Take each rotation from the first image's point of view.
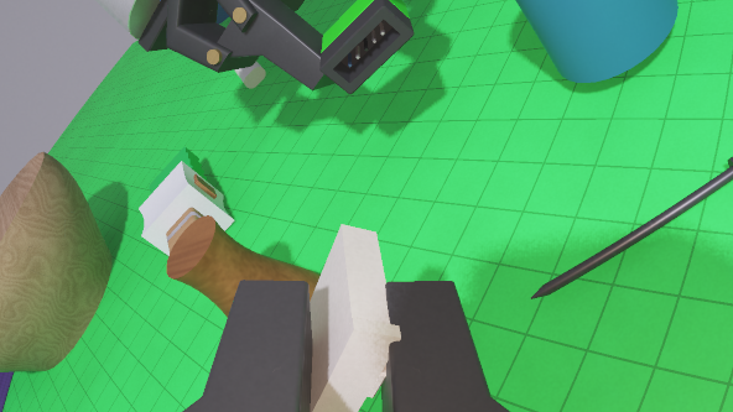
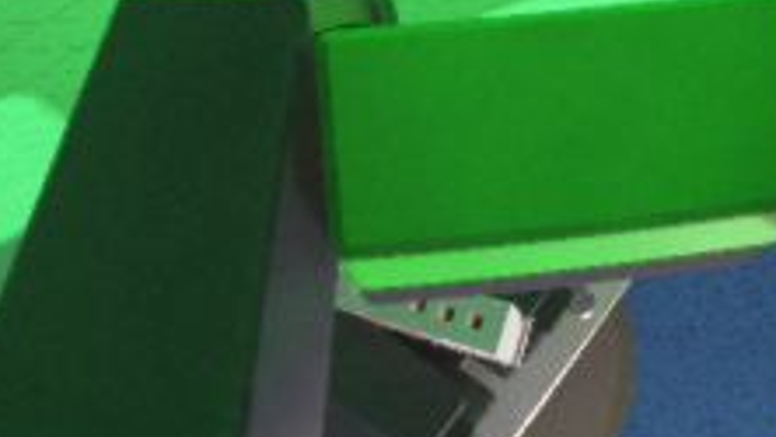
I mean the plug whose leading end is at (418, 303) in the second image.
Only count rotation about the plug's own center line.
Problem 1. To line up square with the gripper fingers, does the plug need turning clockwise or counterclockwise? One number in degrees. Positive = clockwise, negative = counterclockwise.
-18.7
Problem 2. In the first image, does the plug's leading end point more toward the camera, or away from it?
away
